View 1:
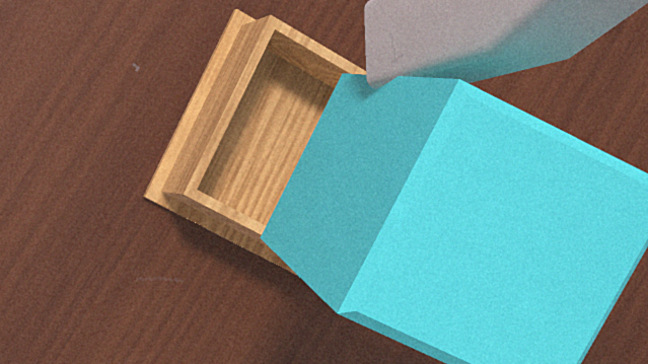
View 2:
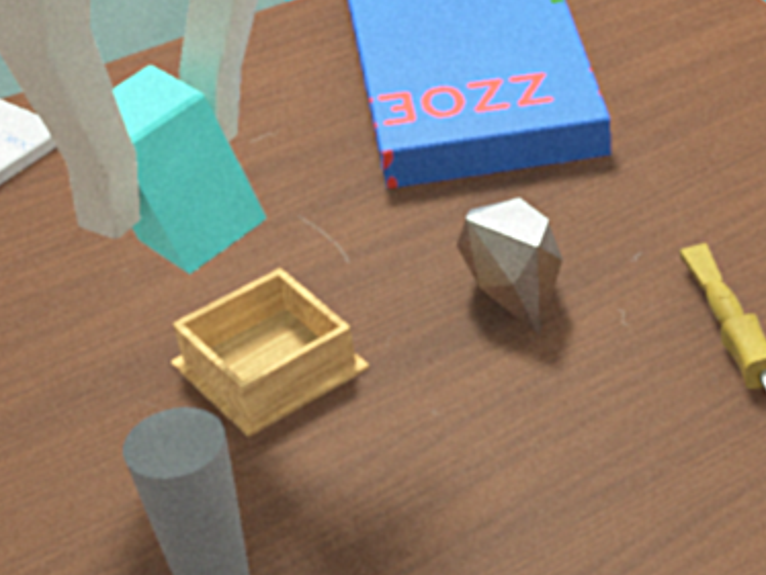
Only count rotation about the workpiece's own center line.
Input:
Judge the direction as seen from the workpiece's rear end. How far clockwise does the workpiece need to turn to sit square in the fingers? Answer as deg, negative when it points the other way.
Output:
-27
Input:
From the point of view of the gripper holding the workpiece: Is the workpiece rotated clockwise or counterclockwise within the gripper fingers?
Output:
clockwise
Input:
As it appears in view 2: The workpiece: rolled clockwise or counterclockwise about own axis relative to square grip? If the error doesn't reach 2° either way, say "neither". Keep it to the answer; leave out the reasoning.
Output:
clockwise
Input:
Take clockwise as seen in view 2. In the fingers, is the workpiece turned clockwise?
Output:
yes
